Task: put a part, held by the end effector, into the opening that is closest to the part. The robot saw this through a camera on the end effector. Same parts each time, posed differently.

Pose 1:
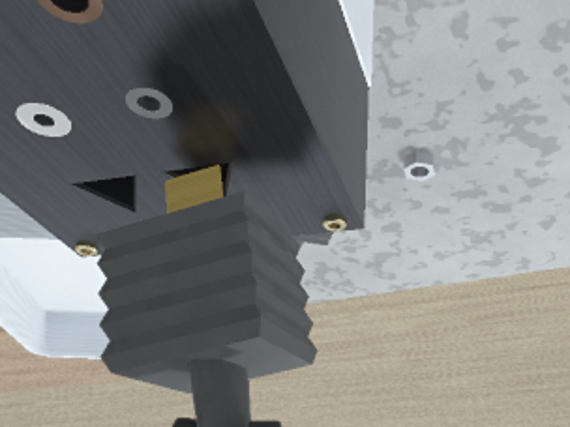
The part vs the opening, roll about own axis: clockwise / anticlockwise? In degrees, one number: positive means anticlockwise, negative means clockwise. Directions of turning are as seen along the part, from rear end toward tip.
1
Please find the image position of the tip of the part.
x=200, y=179
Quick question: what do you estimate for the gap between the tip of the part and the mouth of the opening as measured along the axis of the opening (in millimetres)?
2.0

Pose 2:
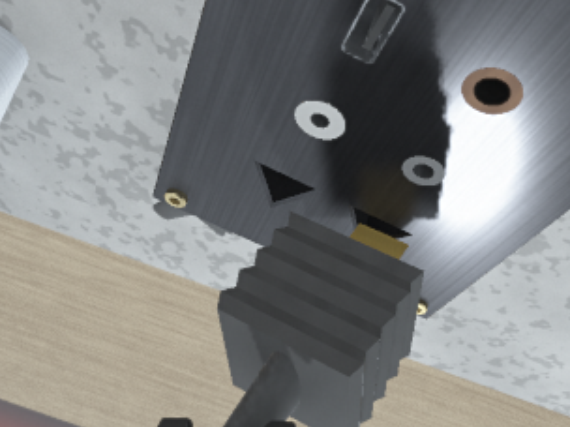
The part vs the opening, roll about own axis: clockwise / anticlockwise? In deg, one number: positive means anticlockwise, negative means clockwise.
23
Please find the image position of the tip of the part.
x=383, y=244
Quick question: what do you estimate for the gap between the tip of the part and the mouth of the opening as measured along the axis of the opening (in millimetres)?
2.4

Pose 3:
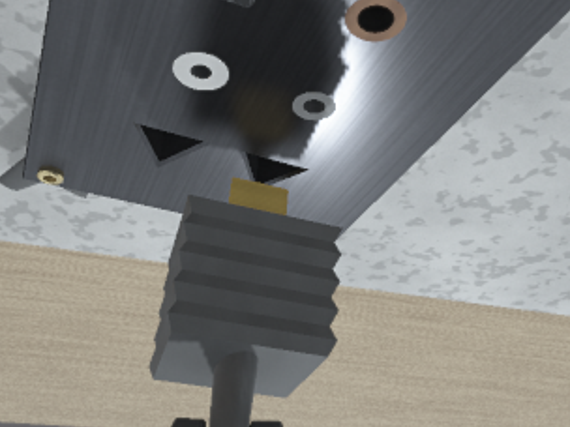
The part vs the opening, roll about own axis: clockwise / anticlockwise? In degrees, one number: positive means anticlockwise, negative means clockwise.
7
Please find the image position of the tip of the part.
x=256, y=191
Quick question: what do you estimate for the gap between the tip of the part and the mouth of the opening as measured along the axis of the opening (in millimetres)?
5.7

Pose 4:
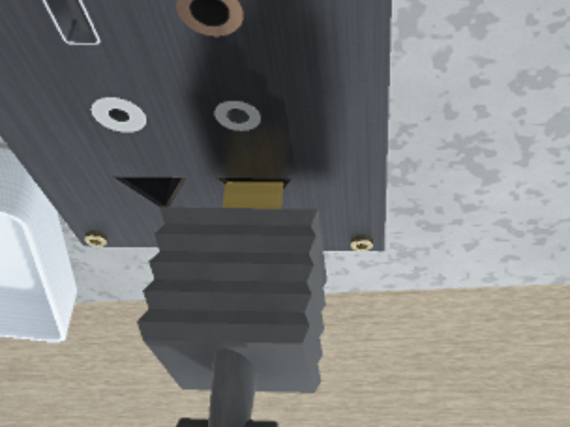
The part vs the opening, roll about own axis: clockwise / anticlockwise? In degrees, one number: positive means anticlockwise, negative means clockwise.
0
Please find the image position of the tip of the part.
x=257, y=191
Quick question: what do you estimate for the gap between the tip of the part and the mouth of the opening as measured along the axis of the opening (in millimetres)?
0.2
